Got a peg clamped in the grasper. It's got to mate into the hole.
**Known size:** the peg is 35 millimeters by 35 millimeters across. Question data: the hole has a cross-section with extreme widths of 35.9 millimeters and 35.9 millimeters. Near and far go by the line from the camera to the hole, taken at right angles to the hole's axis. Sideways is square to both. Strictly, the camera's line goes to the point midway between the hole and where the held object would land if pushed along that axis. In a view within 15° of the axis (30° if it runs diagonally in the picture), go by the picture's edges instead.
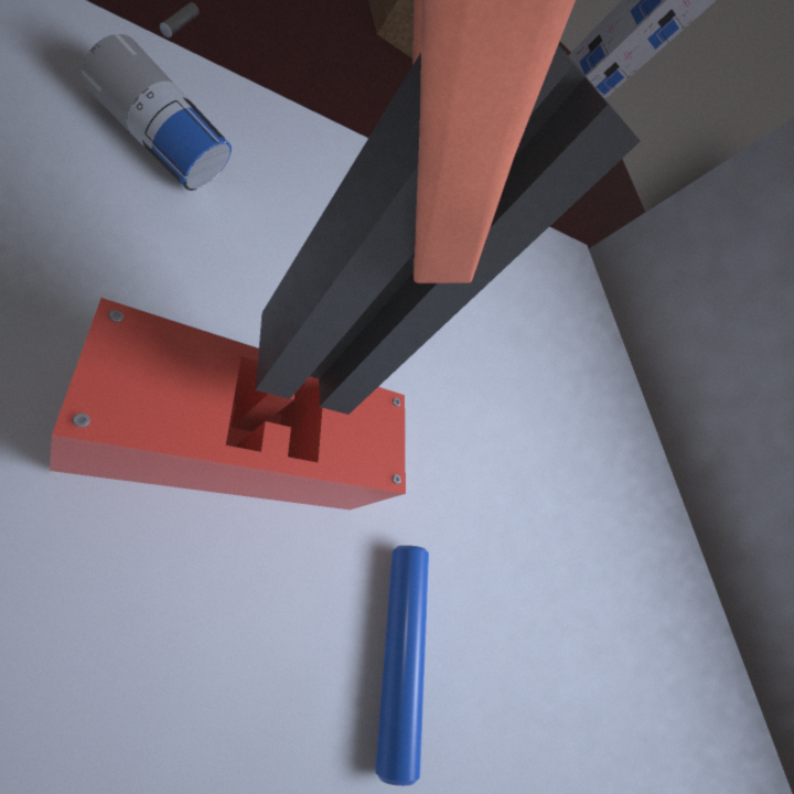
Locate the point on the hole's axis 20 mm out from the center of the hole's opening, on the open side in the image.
(302,392)

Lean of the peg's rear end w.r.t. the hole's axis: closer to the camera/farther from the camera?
Farther

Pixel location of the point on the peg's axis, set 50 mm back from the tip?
(381,269)

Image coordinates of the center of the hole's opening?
(280,410)

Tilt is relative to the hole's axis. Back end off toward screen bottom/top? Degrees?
Toward screen top, 7°

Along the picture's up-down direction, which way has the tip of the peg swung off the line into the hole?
Downward

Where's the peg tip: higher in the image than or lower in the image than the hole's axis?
Higher

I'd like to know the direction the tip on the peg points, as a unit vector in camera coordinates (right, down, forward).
[-0.58, 0.51, 0.64]

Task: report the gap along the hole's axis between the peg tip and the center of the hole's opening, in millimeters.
19.2 mm

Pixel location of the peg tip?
(305,363)

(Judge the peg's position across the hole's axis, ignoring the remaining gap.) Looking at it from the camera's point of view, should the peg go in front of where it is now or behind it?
front

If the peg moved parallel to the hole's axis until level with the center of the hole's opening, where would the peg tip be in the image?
(283,382)
